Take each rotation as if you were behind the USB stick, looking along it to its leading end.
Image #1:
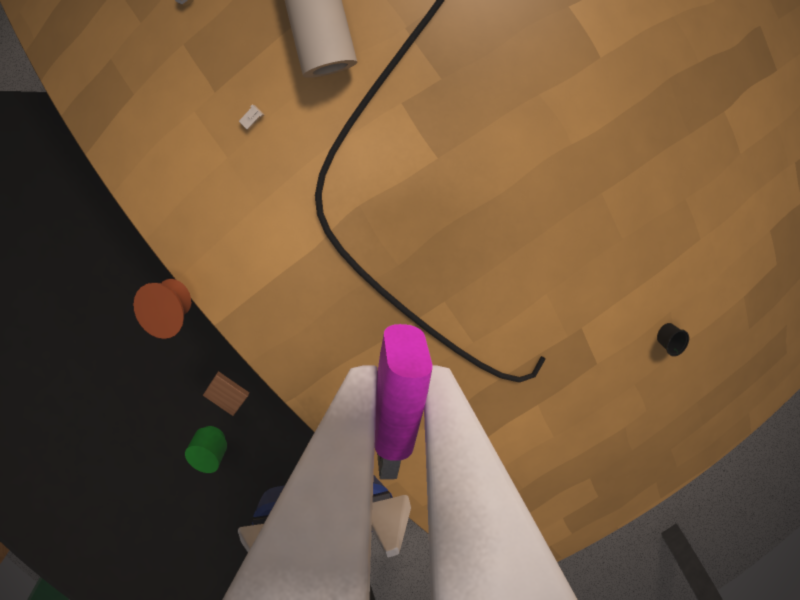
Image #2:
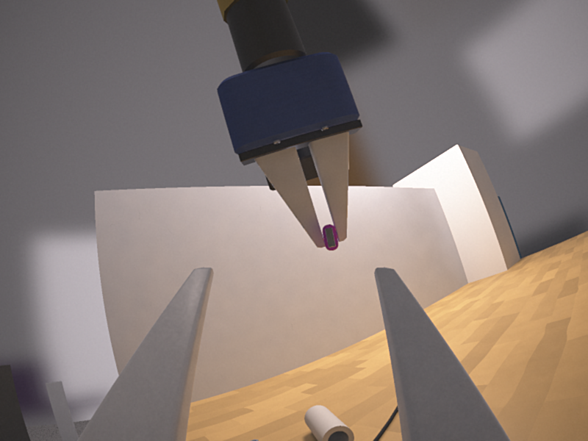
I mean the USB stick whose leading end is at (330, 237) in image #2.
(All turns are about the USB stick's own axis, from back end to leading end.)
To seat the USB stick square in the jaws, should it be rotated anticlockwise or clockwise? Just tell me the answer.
clockwise

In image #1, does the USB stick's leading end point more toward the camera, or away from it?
away
